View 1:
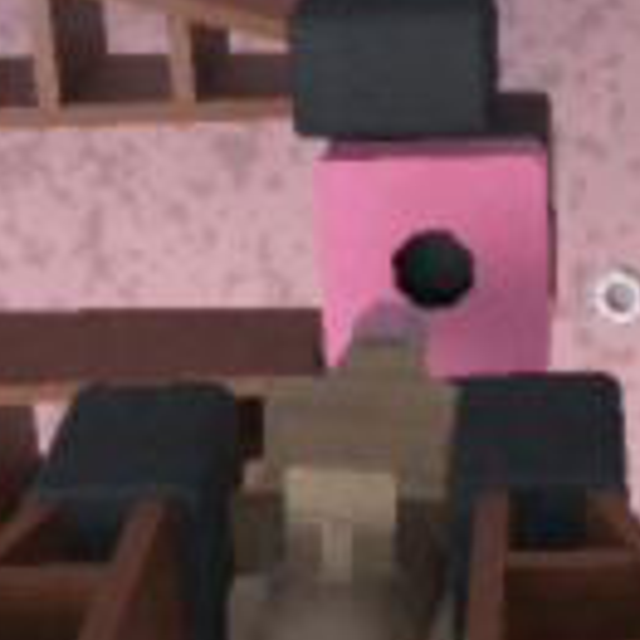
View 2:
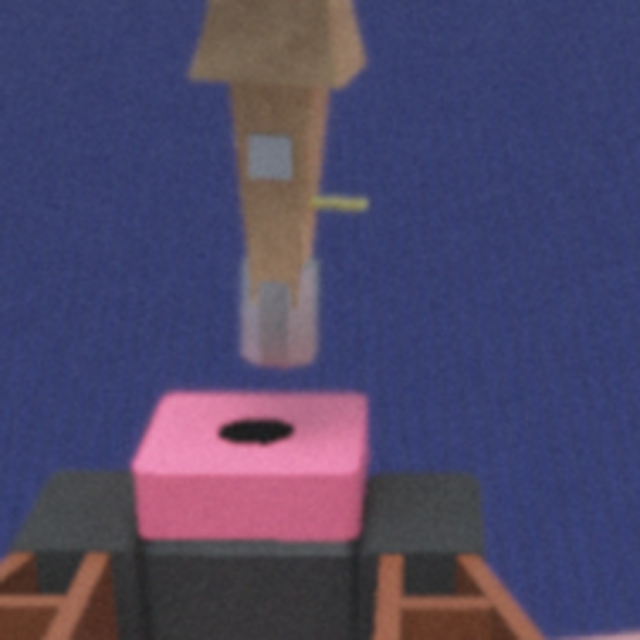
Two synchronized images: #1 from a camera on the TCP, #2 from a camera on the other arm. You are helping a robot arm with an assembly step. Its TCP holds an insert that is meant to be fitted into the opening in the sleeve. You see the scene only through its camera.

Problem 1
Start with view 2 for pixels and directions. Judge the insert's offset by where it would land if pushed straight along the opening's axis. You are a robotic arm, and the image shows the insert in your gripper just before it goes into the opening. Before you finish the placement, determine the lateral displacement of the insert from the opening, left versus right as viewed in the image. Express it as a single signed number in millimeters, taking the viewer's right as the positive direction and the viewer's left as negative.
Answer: +2 mm

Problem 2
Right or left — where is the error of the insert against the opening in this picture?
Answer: Right

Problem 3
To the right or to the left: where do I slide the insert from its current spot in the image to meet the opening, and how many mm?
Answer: To the left, 2 mm

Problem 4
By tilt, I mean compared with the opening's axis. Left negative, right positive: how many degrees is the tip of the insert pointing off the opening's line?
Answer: -3°

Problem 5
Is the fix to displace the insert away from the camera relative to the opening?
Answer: Yes

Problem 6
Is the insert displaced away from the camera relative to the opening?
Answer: No

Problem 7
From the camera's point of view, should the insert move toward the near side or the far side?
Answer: Toward the far side.
